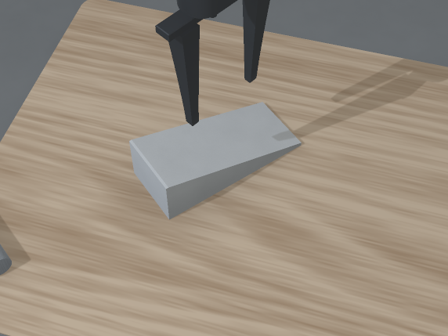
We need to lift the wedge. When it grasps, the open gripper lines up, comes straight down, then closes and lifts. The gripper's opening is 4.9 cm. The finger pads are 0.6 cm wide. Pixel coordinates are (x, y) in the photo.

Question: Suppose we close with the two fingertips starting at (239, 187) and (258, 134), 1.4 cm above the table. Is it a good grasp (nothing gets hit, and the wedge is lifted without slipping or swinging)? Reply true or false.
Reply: false
